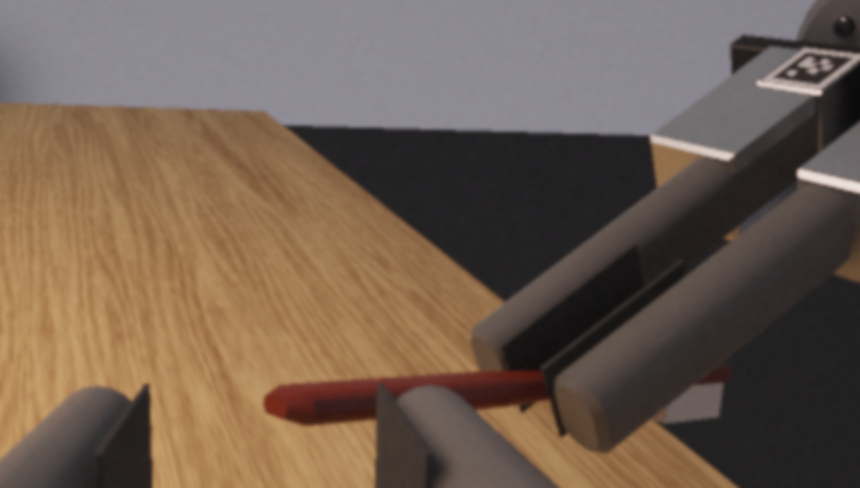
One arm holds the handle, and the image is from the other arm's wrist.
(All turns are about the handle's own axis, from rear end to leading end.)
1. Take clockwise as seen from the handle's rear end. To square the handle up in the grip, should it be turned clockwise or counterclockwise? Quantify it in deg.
Counterclockwise, 15 deg
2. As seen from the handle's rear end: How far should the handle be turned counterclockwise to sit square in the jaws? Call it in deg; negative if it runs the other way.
+15
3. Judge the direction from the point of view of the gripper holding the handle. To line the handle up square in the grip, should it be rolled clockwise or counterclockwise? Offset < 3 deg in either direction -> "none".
Counterclockwise
